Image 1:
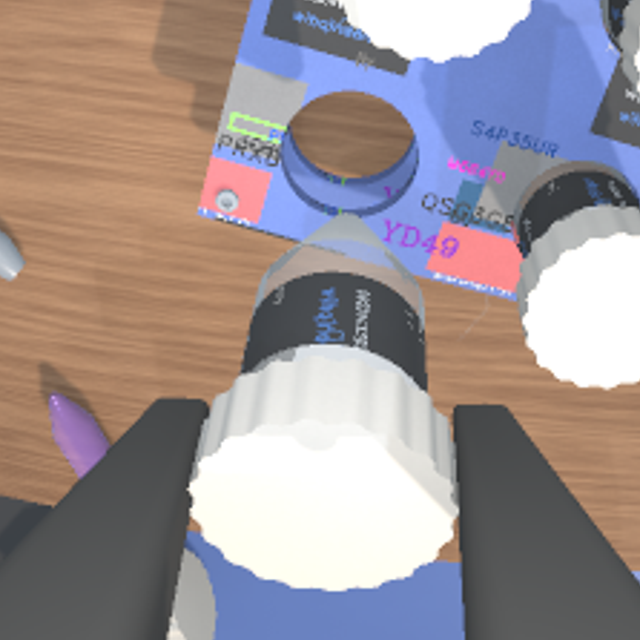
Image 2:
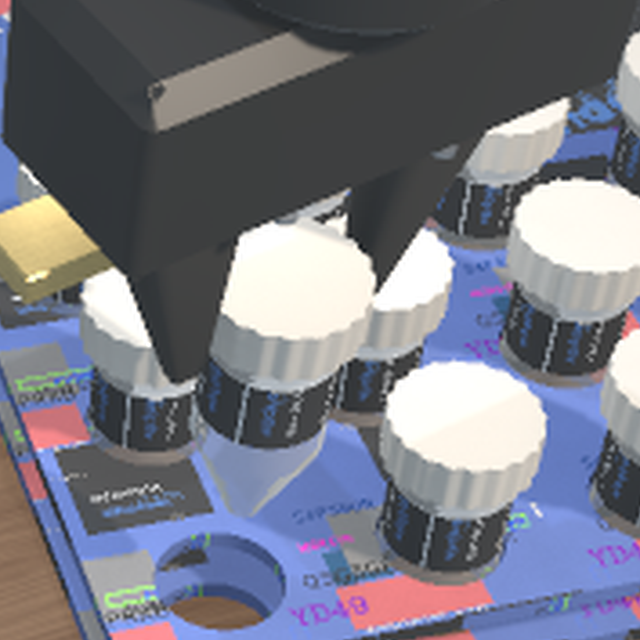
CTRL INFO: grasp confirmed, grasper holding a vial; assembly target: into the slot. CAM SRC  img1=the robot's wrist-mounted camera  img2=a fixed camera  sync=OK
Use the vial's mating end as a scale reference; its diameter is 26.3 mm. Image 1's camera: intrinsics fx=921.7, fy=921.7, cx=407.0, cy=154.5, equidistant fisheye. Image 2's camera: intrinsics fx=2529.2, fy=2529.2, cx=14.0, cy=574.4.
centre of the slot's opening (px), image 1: (349, 156)
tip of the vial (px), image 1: (347, 228)
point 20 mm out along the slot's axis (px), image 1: (345, 199)
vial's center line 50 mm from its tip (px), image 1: (329, 427)
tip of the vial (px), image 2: (241, 505)
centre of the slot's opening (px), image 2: (220, 580)
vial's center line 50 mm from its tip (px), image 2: (275, 333)
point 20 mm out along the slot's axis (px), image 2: (228, 514)
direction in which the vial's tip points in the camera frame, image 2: [-0.06, 0.62, 0.78]
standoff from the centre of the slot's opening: 25.2 mm
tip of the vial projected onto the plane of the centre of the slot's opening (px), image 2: (230, 589)
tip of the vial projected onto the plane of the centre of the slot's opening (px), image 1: (352, 170)
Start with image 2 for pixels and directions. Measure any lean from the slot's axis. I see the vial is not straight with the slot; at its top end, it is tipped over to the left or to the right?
It is tipped to the right.
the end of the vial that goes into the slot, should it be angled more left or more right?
right
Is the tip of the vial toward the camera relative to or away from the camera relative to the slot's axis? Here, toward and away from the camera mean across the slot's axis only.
toward
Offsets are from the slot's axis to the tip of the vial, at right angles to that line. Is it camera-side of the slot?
Yes.
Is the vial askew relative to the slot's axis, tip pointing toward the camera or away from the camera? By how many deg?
away, 4°
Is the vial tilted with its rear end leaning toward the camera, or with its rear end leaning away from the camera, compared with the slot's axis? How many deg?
toward, 4°
